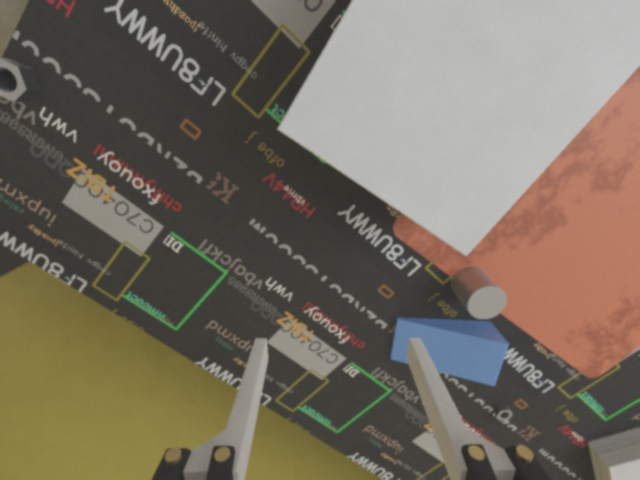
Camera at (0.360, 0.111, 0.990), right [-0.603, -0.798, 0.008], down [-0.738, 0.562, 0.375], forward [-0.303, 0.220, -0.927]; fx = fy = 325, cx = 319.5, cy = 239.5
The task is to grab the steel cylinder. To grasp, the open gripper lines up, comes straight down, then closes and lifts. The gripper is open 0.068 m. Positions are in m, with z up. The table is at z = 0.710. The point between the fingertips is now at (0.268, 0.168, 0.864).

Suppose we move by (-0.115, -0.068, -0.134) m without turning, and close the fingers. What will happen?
It's held firmly, and lifts cleanly.

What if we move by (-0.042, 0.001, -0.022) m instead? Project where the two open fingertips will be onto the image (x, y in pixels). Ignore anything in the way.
(318, 370) and (434, 369)

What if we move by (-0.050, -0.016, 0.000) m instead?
(354, 395) and (485, 394)

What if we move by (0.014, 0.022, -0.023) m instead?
(225, 323) and (348, 323)

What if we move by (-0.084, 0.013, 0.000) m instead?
(346, 454) and (465, 453)

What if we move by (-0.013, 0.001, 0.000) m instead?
(282, 367) and (419, 366)

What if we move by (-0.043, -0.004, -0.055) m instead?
(325, 330) and (425, 330)

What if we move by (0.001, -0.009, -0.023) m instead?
(284, 310) and (409, 310)

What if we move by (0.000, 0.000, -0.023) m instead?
(273, 320) and (397, 320)
